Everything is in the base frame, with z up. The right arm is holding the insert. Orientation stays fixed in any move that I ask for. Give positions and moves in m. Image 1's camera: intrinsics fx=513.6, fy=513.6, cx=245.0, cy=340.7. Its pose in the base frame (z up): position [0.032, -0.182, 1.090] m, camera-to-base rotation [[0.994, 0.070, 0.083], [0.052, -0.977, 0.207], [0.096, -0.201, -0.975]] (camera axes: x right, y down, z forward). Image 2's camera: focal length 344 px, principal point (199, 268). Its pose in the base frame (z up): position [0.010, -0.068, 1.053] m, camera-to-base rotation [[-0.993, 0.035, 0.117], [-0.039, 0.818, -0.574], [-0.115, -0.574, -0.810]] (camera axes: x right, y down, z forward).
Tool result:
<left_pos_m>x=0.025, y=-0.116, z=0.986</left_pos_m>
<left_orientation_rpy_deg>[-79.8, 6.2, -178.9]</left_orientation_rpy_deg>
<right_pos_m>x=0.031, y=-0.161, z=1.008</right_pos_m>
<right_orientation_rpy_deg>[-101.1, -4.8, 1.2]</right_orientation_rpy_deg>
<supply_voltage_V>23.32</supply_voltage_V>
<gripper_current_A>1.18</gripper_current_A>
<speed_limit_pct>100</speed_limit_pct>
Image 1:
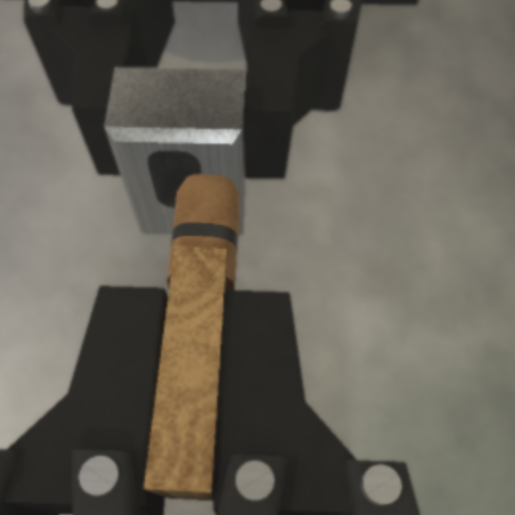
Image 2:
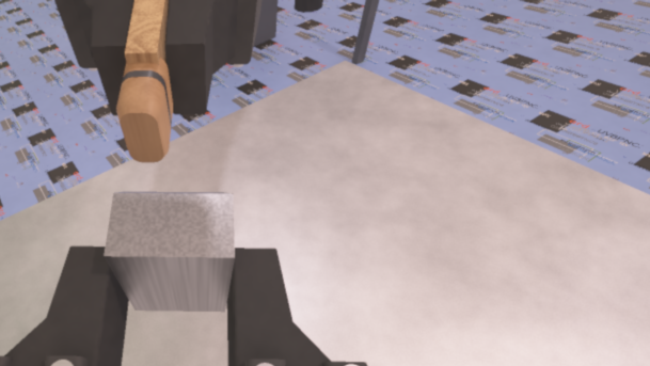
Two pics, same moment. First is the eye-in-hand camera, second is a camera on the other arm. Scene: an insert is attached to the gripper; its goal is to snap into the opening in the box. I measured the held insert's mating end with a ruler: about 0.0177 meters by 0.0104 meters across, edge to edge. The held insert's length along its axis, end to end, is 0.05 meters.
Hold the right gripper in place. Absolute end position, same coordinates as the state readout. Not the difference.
x=0.031, y=-0.161, z=1.008

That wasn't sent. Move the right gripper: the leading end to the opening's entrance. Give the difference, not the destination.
x=-0.007, y=0.012, z=-0.016
